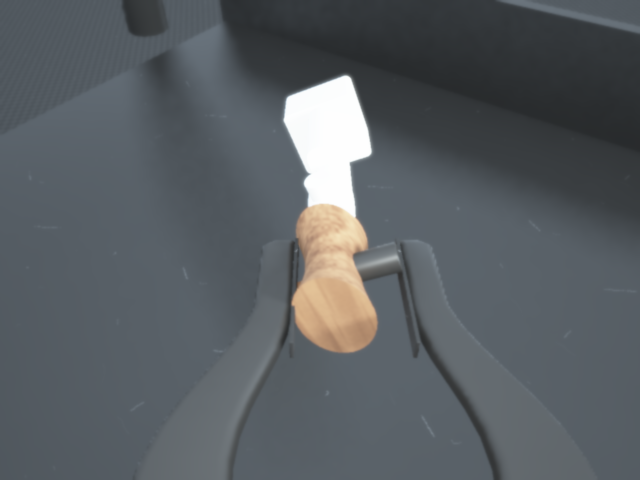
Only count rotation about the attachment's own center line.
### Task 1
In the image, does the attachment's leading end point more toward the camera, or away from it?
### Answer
Away
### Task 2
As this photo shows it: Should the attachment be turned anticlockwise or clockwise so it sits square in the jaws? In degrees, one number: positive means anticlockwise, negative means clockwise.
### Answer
-21
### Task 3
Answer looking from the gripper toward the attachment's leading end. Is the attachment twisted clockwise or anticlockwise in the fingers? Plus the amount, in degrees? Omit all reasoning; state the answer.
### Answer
21 degrees anticlockwise
